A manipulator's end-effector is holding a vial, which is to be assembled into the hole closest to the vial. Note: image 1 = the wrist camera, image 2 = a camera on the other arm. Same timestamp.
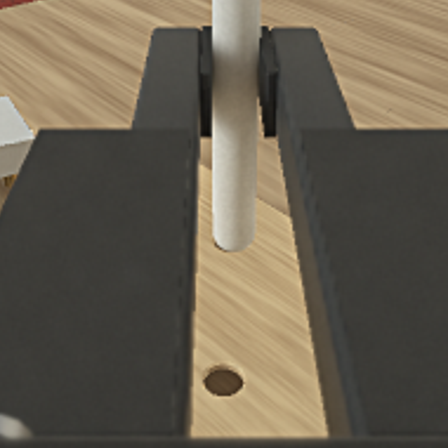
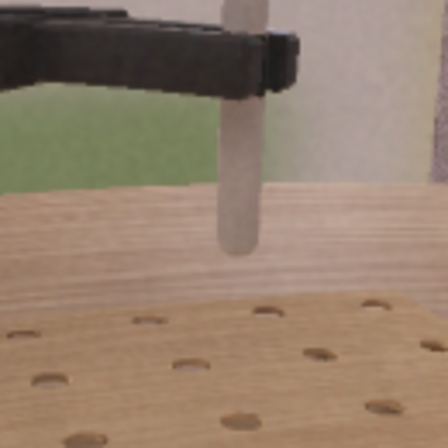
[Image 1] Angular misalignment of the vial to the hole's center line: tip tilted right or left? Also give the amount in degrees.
0°
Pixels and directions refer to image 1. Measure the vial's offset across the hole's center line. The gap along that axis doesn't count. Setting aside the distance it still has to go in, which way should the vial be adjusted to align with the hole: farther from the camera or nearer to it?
Farther
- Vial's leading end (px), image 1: [234, 247]
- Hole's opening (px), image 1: [223, 378]
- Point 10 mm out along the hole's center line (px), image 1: [223, 342]
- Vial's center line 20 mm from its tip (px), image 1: [234, 158]
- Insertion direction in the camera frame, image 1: [0.00, 0.92, 0.39]
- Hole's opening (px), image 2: [242, 421]
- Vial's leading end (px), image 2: [237, 256]
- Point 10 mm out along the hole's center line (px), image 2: [244, 377]
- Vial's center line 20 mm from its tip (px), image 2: [240, 156]
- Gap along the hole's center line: 36 mm
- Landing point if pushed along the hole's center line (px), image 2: [229, 423]
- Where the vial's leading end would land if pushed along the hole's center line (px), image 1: [232, 386]
